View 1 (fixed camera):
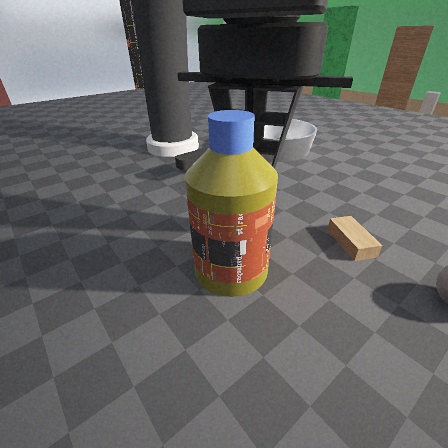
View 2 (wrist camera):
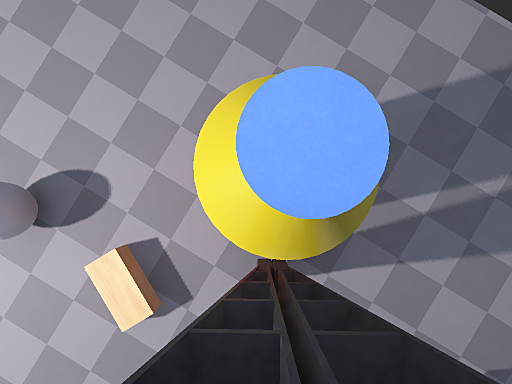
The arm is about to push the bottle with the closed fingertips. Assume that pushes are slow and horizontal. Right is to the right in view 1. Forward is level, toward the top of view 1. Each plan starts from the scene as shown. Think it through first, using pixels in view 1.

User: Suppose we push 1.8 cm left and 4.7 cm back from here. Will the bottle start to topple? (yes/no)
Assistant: Center of mass: (231, 218)
Path: (250, 220) to (234, 250)
The push is 1.2 cm up, and the edge of the base is 3.1 cm past the center of mass.
Tipping takes table friction over about 2.6, and most tables have less.
Answer: no

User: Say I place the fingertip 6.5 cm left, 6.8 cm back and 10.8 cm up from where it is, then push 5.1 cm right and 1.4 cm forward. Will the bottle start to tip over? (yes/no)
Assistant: Center of mass: (231, 218)
Path: (155, 133) to (242, 125)
The push is 12.0 cm up, and the edge of the base is 3.1 cm past the center of mass.
Tipping takes table friction over about 0.3, and most tables have more.
Answer: yes
